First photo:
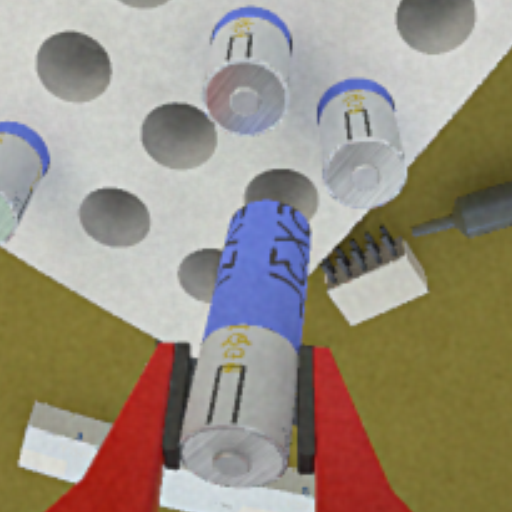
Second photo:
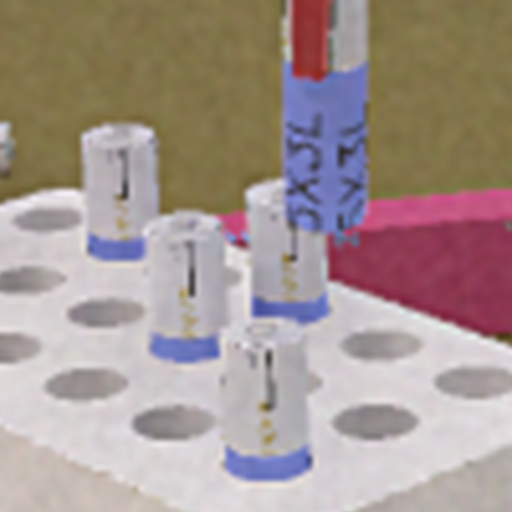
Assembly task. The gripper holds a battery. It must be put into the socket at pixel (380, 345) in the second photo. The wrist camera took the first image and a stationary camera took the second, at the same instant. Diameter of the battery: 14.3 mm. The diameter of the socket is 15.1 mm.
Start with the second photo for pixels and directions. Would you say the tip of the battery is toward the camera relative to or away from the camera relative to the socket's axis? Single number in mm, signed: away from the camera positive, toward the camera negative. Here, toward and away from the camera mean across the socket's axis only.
0.3
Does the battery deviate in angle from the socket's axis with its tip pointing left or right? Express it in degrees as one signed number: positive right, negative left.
-3
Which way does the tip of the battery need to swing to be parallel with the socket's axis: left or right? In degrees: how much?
Right, 3°
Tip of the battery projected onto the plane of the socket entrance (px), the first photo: (272, 162)
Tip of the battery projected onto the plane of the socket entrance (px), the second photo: (330, 346)
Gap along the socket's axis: 24.5 mm
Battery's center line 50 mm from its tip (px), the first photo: (232, 459)
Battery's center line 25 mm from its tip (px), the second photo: (325, 88)
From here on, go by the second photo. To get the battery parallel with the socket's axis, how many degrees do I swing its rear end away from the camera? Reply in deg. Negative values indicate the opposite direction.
5
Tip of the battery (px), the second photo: (324, 217)
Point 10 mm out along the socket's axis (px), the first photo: (280, 227)
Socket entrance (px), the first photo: (281, 200)
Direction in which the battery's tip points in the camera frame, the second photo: [0.02, 0.96, 0.27]
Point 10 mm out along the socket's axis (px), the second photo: (378, 292)
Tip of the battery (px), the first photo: (270, 232)
